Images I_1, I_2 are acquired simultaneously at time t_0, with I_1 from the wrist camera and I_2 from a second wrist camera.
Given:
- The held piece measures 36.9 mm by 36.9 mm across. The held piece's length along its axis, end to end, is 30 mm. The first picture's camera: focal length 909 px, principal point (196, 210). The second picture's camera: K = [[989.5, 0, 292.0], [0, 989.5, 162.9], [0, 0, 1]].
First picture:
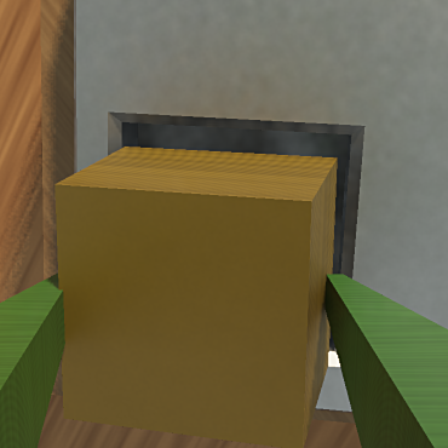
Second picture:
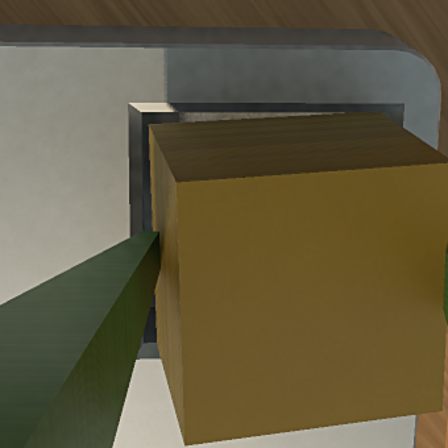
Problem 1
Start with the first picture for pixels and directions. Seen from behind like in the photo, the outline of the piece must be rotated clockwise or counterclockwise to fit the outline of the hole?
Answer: clockwise
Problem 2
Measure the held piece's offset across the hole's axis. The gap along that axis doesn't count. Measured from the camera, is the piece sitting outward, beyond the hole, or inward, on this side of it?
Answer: Outward
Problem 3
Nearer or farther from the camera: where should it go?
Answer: nearer
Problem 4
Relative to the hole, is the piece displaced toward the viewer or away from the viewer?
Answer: Away from the viewer
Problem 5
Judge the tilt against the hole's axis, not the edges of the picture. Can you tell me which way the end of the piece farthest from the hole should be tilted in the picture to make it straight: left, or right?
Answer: Right
